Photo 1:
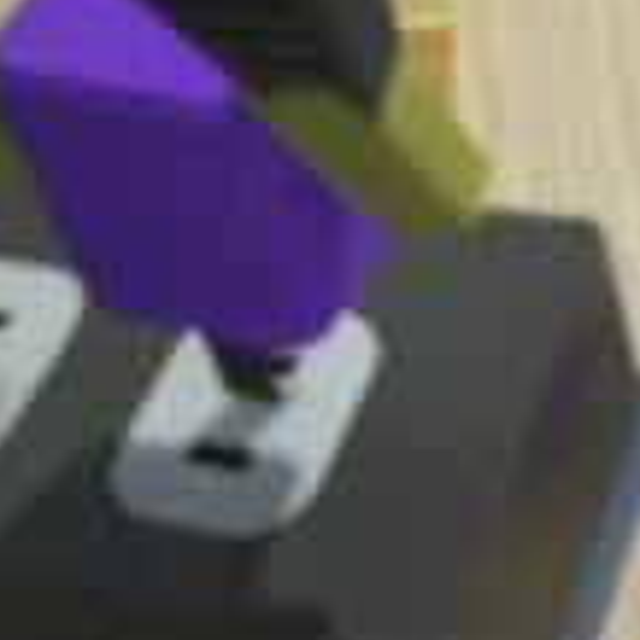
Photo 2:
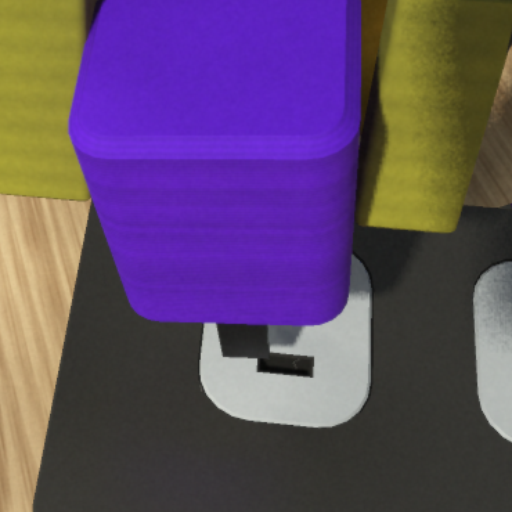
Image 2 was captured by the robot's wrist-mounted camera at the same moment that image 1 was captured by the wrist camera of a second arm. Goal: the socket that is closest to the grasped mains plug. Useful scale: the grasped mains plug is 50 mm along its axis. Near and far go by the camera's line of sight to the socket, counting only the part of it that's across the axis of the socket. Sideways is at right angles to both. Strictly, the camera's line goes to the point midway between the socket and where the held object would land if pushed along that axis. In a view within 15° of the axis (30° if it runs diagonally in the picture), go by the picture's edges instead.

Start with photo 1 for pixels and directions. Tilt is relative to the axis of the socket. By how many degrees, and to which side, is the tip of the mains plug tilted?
5° to the left
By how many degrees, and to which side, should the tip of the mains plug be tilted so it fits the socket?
5° to the right
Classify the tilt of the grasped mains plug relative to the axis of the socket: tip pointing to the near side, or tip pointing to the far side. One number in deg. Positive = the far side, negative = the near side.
6
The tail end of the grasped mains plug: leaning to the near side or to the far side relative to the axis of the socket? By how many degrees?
near side, 6°
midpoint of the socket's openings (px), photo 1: (243, 408)
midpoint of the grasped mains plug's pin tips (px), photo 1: (278, 349)
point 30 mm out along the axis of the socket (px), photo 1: (140, 227)
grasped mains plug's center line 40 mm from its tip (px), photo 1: (185, 81)
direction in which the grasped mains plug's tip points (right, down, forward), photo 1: [0.11, 0.60, 0.79]
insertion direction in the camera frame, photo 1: [0.23, 0.63, 0.74]
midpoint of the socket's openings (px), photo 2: (287, 325)
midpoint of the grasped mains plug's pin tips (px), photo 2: (249, 313)
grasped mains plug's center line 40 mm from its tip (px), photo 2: (224, 119)
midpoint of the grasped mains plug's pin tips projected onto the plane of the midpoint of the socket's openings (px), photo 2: (245, 339)
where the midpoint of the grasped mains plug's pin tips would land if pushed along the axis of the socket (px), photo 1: (302, 395)
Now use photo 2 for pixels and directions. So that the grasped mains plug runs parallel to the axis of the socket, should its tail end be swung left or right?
right
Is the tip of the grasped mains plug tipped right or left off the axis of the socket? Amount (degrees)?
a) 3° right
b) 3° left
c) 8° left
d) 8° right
d
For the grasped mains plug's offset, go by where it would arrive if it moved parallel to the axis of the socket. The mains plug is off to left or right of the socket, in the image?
Left
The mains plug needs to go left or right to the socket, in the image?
Right
